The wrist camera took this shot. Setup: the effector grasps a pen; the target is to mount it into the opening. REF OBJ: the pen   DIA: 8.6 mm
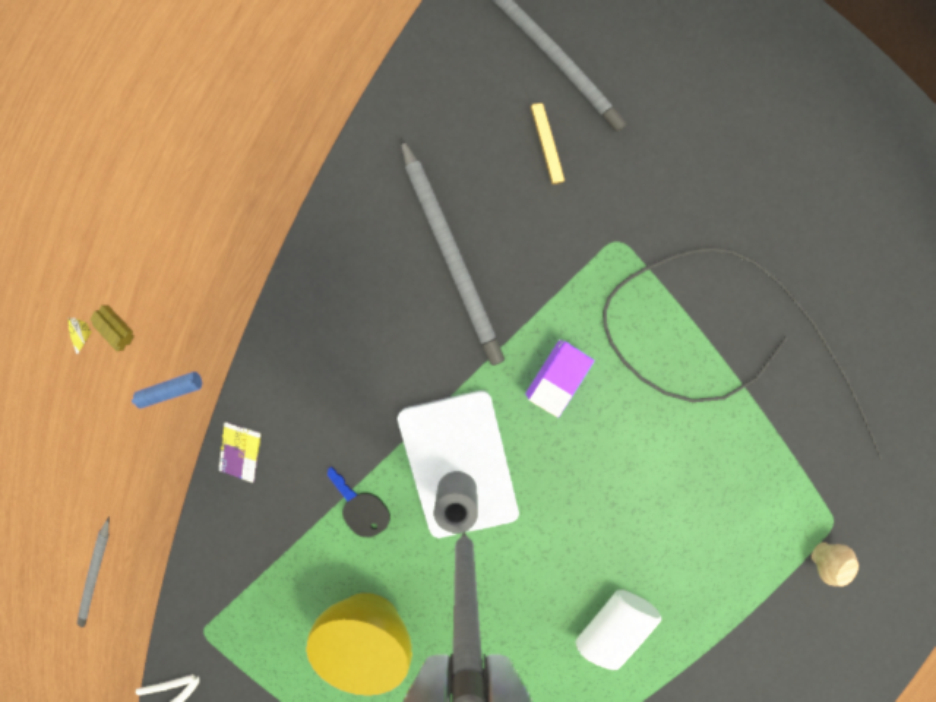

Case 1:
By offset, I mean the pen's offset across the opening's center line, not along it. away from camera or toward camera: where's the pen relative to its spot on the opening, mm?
away from camera, 9.3 mm

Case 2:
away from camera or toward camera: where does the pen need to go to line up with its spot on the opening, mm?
toward camera, 9.3 mm

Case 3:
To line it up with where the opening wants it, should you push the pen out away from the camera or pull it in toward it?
Pull in

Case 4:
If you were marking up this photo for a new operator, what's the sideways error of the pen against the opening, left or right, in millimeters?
Right, 4.7 mm

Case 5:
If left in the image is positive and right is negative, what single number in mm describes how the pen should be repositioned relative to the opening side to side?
+4.7 mm

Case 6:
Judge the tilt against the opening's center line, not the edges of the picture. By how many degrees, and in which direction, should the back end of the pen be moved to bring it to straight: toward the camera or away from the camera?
6°, away from the camera

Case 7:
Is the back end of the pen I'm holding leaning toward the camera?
Yes.
